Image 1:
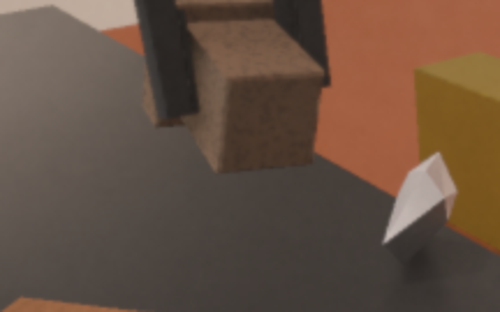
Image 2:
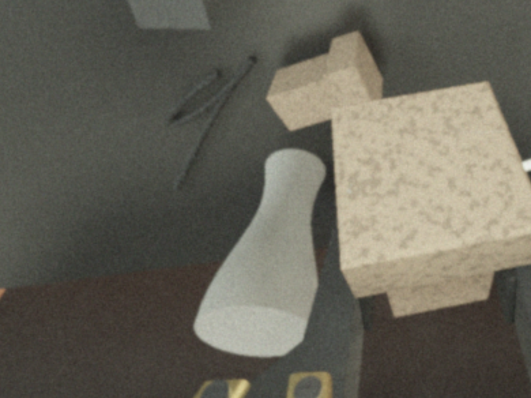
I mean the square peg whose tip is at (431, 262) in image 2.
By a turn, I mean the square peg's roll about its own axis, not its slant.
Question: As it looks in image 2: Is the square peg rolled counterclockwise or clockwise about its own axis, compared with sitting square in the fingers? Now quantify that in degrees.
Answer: counterclockwise, 8 degrees
